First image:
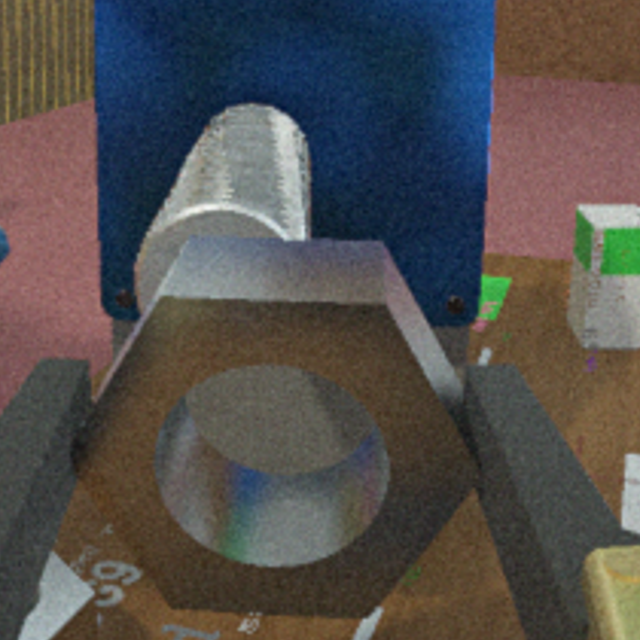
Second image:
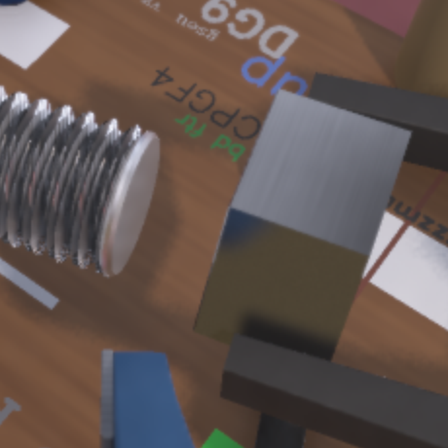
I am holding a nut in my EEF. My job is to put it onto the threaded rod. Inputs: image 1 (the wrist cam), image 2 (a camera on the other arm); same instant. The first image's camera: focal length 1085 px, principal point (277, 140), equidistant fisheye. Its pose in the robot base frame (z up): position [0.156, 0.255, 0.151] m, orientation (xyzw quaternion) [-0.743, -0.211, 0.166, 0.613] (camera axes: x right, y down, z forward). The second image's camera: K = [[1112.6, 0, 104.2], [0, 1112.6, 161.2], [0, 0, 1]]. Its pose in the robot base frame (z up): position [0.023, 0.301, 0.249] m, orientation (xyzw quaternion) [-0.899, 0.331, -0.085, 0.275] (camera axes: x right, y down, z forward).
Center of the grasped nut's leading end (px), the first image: (283, 387)
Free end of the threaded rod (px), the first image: (220, 288)
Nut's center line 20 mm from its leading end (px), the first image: (270, 468)
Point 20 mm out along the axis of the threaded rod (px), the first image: (206, 345)
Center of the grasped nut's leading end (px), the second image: (241, 212)
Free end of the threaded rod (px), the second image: (136, 205)
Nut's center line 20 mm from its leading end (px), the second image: (363, 255)
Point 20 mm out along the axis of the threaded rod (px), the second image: (263, 245)
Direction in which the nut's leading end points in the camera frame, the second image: [-0.92, -0.32, 0.22]
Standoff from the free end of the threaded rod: 14 mm
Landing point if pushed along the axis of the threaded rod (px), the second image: (155, 186)
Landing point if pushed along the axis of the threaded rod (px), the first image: (286, 344)
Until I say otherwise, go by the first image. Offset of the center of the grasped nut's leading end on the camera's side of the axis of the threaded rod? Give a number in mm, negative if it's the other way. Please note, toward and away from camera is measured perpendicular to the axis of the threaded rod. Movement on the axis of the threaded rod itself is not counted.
-6
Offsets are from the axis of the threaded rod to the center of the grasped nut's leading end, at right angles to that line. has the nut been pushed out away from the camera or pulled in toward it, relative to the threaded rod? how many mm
pushed out away from the camera, 6 mm
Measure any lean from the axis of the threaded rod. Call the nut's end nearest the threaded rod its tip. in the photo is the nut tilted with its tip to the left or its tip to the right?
right
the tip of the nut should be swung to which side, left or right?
left
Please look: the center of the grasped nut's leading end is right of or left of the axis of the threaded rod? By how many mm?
Right, 10 mm
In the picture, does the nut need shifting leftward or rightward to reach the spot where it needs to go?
It needs shifting leftward.
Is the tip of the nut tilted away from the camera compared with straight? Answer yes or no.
no
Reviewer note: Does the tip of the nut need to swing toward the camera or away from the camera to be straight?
The tip needs to swing 2° away from the camera.
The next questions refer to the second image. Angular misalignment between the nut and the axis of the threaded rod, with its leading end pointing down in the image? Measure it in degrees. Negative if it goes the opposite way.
-3
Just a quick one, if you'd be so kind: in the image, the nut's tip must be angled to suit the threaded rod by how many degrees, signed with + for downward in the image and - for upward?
+3°
